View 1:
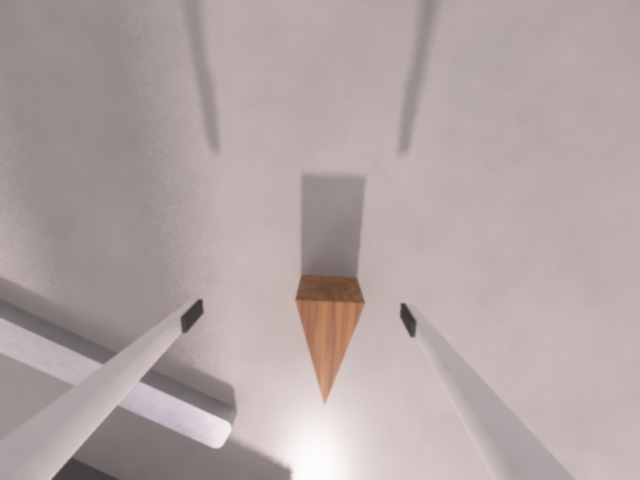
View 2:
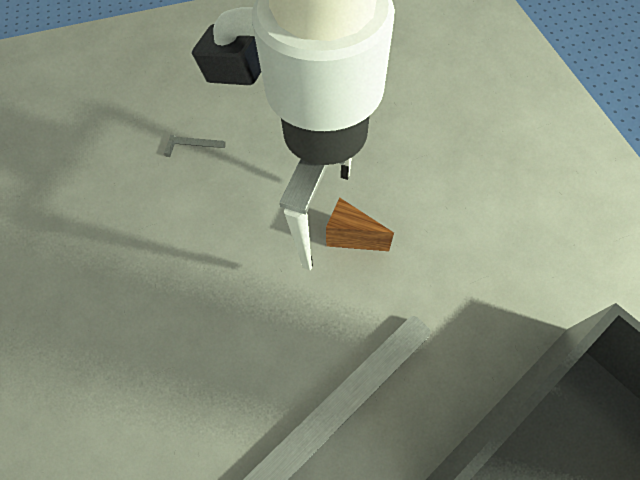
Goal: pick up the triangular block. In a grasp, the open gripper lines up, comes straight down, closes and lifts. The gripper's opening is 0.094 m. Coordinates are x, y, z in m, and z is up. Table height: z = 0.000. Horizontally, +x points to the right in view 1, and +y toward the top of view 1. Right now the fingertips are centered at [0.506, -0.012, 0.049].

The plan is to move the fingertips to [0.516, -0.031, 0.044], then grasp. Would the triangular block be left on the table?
Yes

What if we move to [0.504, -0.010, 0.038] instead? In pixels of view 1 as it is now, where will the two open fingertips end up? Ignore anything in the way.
[207, 292] and [391, 295]

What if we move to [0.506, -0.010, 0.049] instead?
[203, 302] and [400, 305]

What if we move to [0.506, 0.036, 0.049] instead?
[194, 205] and [405, 208]
